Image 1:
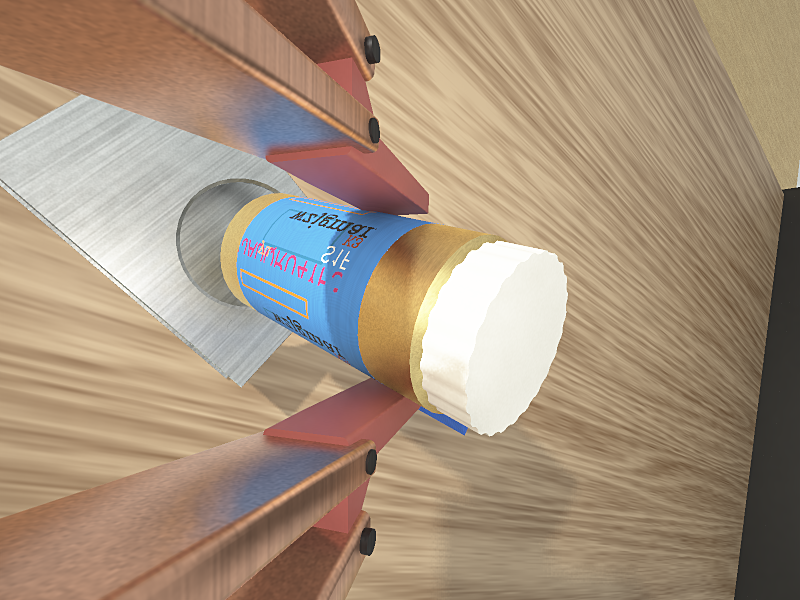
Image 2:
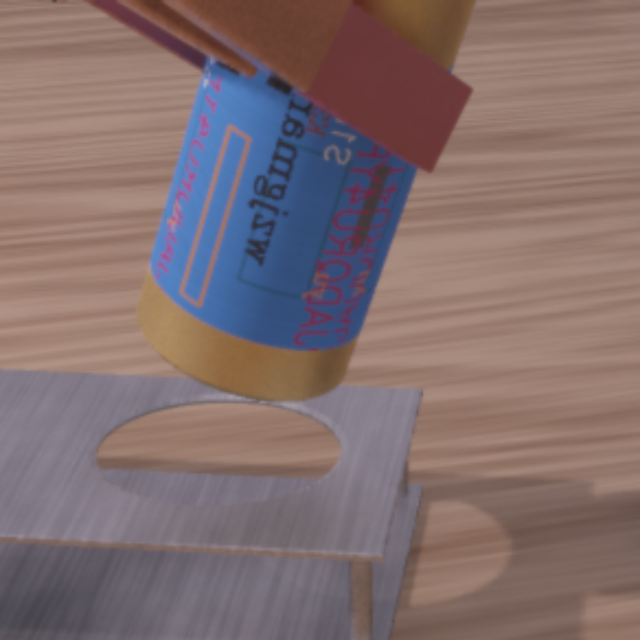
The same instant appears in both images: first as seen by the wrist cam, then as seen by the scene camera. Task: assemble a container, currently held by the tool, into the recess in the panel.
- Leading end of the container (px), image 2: [240, 346]
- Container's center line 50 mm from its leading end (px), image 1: [359, 284]
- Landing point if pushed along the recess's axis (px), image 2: [244, 451]
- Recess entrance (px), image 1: [249, 244]
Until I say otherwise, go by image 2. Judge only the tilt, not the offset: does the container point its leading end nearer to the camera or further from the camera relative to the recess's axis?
Further
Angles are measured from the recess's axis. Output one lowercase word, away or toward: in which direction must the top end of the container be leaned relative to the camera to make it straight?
away
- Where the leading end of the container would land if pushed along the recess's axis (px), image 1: [256, 257]
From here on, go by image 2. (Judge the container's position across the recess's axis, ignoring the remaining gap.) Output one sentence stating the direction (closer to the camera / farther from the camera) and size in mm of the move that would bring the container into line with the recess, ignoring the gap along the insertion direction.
Move it 3 mm farther from the camera.
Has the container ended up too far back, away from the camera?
No
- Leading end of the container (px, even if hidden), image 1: [277, 253]
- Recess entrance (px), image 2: [218, 446]
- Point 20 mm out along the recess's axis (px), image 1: [264, 240]
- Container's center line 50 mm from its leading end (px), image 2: [305, 141]
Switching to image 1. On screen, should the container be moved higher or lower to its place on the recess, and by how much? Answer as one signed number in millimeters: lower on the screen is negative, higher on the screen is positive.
+6 mm
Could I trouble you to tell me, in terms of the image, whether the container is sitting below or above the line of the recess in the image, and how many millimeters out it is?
Below, 6 mm
